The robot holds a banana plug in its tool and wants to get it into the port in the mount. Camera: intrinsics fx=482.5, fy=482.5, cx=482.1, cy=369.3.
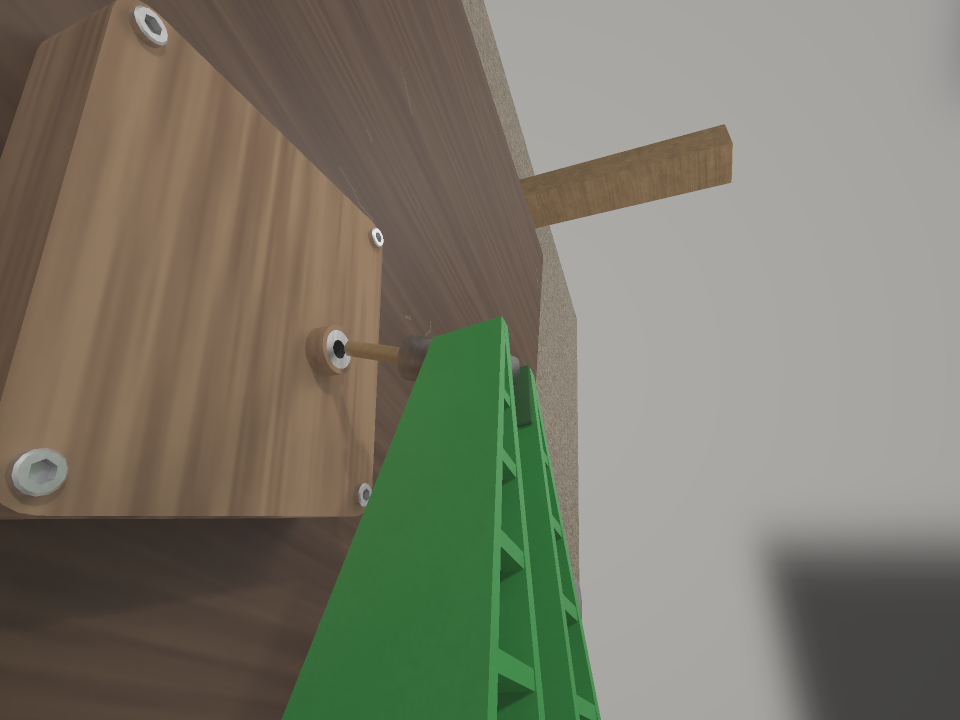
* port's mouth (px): (339, 349)
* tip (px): (347, 347)
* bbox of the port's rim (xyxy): [332, 339, 344, 358]
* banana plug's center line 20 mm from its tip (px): (417, 358)
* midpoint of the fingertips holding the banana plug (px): (485, 357)
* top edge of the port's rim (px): (337, 340)
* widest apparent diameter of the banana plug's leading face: 11 px
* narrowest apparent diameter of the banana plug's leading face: 7 px
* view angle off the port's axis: 54°
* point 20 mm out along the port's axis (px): (409, 337)
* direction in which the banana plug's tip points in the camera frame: [-0.92, -0.14, 0.37]
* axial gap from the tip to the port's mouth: 3 mm
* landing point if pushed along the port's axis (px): (339, 349)
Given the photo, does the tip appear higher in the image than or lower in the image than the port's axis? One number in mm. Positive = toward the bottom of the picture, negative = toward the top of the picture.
0
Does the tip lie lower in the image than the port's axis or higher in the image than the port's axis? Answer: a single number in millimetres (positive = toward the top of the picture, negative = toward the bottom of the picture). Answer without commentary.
0
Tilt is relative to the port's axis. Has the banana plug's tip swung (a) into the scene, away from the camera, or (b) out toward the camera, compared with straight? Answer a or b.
a
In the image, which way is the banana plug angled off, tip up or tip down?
Tip up
